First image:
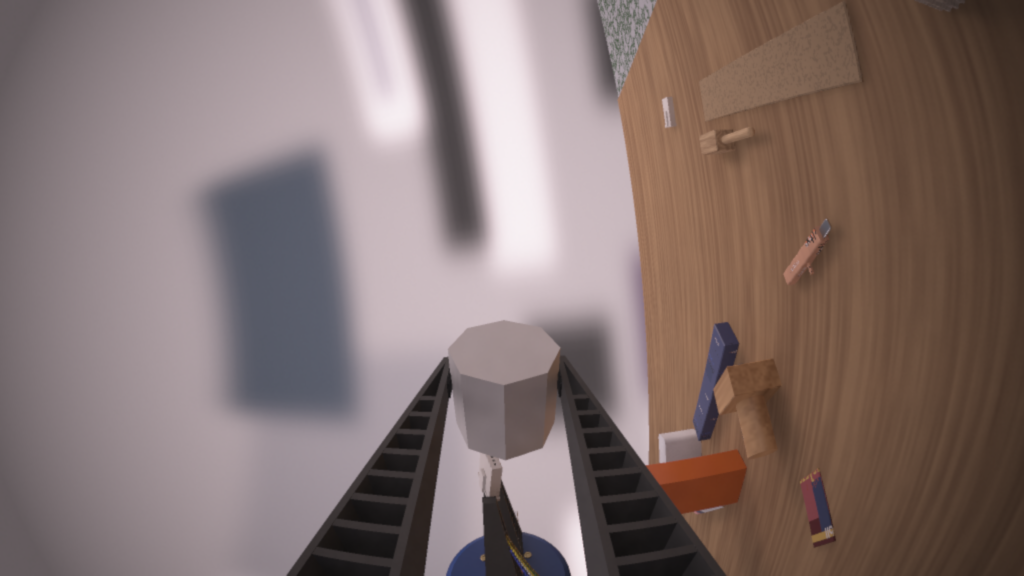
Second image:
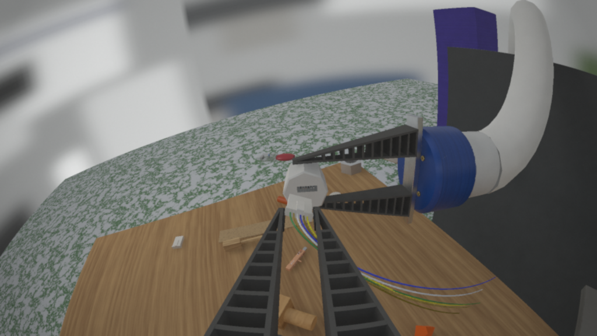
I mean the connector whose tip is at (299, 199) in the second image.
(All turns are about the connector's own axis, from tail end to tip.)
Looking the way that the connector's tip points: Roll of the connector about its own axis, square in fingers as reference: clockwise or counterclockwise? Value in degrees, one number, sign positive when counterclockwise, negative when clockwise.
-16.9

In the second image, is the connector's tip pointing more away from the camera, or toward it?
Away
